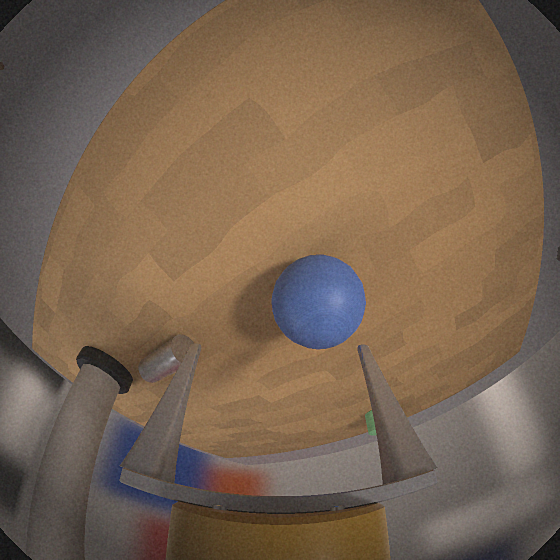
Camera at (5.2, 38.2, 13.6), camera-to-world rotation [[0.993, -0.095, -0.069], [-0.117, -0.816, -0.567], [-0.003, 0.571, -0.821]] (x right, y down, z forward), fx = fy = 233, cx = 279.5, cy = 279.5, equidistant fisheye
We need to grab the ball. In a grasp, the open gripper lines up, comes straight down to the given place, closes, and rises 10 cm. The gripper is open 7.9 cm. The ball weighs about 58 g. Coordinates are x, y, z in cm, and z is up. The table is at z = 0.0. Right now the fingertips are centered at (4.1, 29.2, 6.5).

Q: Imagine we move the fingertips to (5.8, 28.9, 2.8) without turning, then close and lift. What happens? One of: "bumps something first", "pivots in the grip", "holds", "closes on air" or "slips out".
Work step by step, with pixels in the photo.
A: Open fingertips: (241, 302) and (367, 302)
Their height above the table: 2.8 cm
Way in: clear.
The fingers overlap it by 2.9 cm from their tips.
Width at the pads: 5.6 cm
Once gripped, the pads press on it head-on.
Weight: about 58 g
Center of mass: (318, 301), 0.1 cm horizontally from the middle of where it's gripped
The pads can hold that.
Answer: holds
